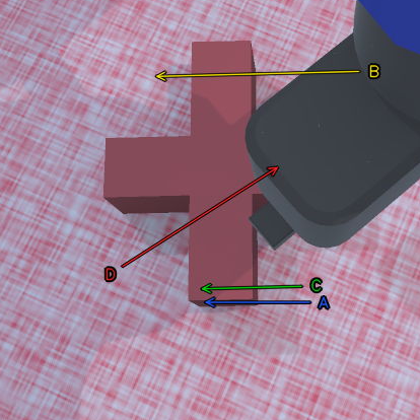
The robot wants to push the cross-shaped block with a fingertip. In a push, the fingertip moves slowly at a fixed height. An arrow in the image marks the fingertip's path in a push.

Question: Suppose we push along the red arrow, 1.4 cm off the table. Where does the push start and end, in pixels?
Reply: From (122, 266) to (277, 167)

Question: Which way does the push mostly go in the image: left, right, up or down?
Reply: right

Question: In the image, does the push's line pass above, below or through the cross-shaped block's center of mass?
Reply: Below it

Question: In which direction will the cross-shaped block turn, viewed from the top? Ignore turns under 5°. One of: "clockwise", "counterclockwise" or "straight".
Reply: counterclockwise
